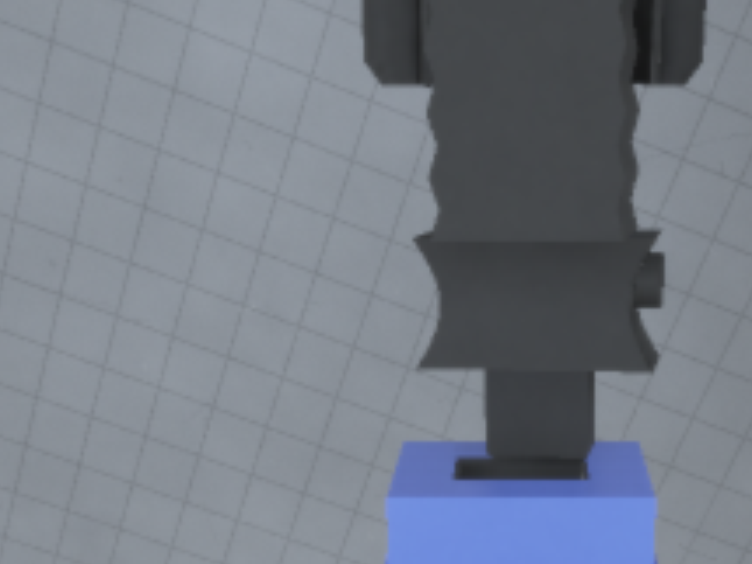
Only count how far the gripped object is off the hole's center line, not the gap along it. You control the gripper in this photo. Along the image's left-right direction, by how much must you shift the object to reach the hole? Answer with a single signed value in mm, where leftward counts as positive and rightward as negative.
+2.0 mm
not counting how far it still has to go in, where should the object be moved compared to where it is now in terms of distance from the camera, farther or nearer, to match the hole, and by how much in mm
nearer, 4.8 mm
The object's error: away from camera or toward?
Away from the camera.
